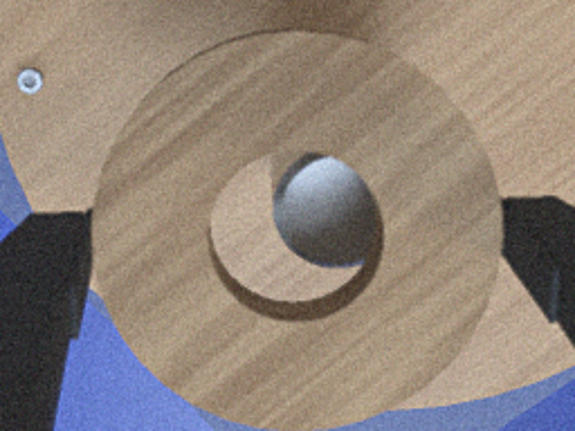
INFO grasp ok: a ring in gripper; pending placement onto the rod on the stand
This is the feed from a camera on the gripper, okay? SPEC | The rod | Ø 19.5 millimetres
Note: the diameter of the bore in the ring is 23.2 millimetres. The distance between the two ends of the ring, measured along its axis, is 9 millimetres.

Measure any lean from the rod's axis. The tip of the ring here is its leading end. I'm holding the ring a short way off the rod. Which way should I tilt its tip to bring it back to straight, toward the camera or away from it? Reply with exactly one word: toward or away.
toward
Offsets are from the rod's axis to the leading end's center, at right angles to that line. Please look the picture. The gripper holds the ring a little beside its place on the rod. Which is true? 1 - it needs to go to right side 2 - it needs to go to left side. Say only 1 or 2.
1
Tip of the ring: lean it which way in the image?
Right
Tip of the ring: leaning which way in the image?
Left
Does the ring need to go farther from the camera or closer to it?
Farther from the camera, by 1.9 mm.
